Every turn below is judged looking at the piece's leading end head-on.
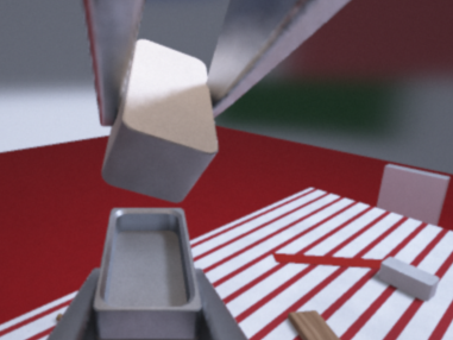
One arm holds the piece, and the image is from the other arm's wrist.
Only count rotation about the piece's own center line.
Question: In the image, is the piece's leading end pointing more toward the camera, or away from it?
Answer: away
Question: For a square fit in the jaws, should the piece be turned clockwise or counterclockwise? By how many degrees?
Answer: 18 degrees clockwise
